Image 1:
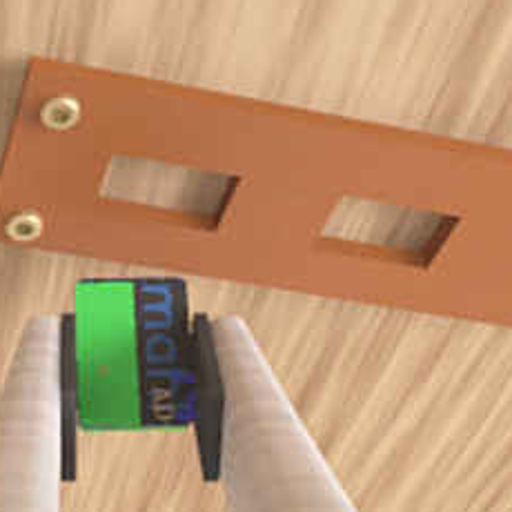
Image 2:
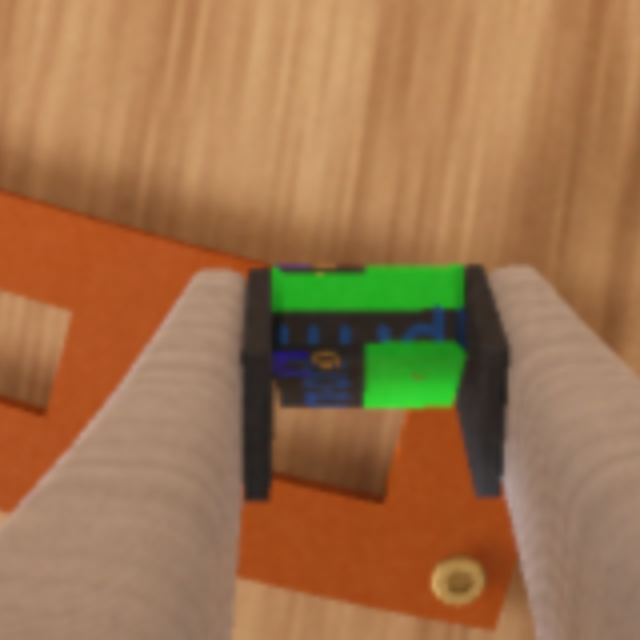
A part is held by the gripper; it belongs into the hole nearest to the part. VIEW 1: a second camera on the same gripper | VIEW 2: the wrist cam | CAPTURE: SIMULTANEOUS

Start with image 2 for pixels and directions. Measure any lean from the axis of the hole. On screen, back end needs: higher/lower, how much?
Lower, 26°

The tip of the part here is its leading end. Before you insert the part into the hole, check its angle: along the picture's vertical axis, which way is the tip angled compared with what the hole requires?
Down

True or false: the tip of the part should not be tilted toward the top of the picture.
False

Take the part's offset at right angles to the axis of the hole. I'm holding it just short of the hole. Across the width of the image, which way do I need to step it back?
To the left.

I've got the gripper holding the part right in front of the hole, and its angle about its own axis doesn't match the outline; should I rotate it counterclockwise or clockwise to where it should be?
Rotate it 14° clockwise.

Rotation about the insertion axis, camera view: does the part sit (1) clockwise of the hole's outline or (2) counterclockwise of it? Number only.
2

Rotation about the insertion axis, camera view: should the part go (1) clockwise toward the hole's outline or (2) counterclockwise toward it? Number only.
1

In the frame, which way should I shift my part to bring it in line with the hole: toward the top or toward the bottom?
bottom
